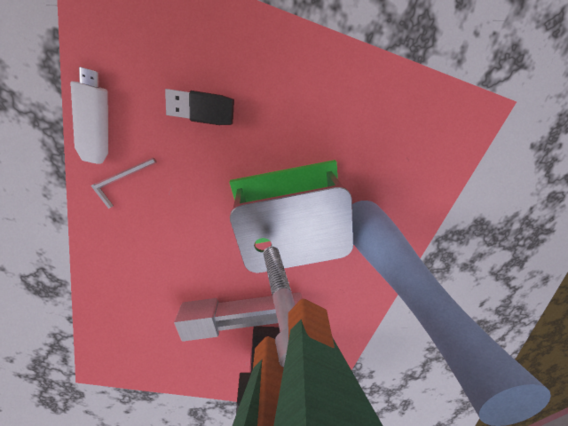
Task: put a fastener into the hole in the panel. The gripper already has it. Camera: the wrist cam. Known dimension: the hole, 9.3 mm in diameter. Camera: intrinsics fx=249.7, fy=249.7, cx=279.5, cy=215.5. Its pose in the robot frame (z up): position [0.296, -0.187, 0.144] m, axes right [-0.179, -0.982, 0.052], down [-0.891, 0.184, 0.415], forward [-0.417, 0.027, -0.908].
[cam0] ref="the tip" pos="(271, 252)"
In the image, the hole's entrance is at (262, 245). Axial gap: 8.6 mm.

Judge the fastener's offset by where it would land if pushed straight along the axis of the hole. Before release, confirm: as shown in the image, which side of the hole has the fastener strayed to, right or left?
Right

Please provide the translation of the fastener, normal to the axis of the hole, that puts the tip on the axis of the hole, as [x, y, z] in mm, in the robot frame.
[-1.3, 4.2, -0.1]

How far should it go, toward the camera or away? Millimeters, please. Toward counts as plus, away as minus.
-2 mm

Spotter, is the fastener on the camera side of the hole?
Yes

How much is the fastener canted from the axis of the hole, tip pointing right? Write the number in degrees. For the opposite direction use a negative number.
-8

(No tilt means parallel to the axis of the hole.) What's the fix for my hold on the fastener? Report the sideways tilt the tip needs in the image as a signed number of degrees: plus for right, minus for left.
8°

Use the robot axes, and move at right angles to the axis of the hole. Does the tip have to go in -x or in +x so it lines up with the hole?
-x

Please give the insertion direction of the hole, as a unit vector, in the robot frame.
[0.08, 0.00, -1.00]

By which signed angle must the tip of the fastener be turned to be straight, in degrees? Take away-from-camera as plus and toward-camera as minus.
+4°

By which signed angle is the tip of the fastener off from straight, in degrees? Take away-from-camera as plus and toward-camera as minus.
-4°
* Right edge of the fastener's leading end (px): (278, 251)
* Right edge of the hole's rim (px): (271, 245)
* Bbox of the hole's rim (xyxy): [254, 238, 271, 252]
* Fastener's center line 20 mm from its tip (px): (279, 283)
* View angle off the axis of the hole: 36°
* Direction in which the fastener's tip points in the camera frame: [-0.20, -0.54, 0.82]
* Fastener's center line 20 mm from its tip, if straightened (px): (272, 281)
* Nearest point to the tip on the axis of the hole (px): (263, 255)
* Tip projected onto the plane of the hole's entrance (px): (270, 241)
